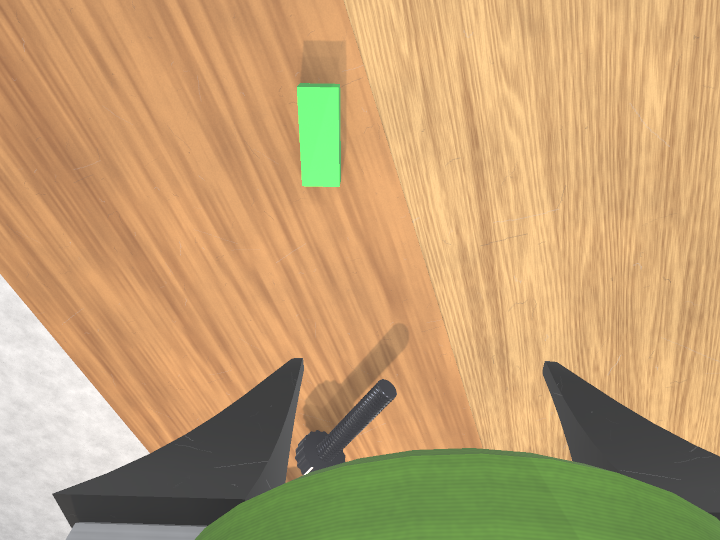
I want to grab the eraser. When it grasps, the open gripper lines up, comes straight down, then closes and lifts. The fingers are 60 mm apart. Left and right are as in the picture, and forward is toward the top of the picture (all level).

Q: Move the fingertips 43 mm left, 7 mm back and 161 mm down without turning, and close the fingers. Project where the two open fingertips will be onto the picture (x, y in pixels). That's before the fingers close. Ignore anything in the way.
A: (270, 176) and (377, 176)

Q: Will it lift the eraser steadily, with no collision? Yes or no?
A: Yes

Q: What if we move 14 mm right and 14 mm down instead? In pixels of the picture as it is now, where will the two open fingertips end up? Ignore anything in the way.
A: (360, 330) and (579, 333)

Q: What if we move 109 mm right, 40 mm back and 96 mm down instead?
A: (571, 295) and (704, 296)
